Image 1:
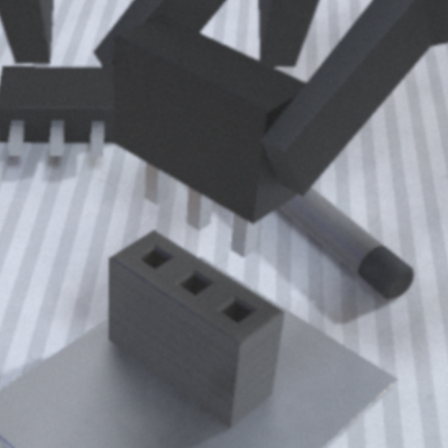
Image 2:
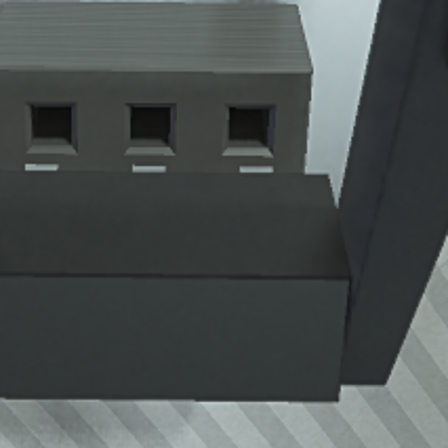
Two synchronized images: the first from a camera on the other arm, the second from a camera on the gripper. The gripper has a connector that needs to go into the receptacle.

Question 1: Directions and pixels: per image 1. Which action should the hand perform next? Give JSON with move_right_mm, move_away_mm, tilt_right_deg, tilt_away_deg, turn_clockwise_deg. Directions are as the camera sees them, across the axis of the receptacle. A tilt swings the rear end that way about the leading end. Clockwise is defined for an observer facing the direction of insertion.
{"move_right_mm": 0.1, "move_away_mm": -0.1, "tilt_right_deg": 0, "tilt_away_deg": 0, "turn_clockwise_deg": 0}
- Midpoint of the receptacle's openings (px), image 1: [194, 282]
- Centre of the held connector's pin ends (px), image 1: [198, 223]
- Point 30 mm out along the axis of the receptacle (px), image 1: [202, 169]
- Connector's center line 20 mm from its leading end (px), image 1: [204, 142]
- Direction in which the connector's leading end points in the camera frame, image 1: [-0.03, 0.77, 0.64]
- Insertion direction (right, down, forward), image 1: [-0.03, 0.77, 0.64]
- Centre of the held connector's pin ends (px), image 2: [148, 181]
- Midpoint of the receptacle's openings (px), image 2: [149, 129]
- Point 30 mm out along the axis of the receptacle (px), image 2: [148, 232]
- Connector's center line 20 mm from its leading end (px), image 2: [147, 257]
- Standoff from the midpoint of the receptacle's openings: 16.3 mm
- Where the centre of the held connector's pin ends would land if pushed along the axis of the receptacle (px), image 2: [149, 129]
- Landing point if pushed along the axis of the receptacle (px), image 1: [194, 282]

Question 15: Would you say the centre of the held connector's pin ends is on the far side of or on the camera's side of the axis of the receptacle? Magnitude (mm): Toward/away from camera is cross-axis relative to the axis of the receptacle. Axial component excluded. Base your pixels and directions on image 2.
0.0 mm
